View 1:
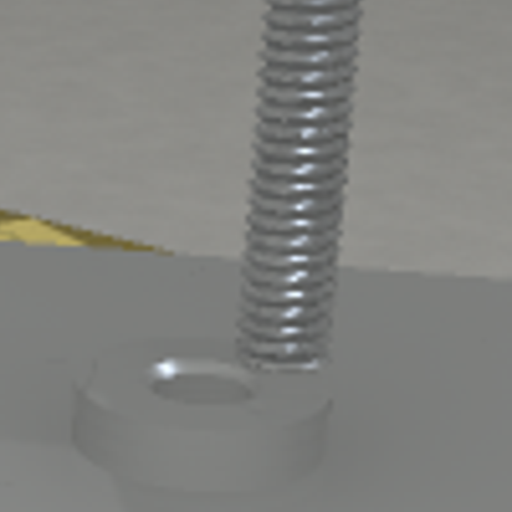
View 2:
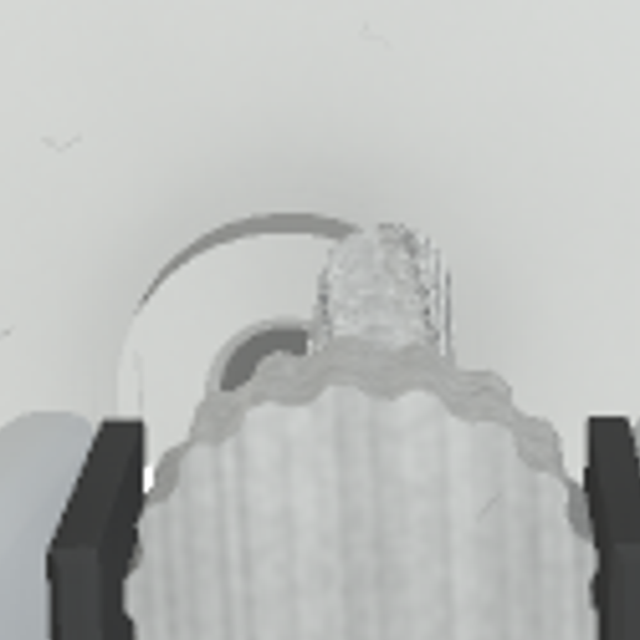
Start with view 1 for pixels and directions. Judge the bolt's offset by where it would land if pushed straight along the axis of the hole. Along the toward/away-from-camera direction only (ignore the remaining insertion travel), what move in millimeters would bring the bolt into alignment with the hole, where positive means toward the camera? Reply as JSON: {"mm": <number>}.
{"mm": 6.7}
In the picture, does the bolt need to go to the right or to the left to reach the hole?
It needs to go to the left.
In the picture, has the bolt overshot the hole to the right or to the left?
It has overshot to the right.
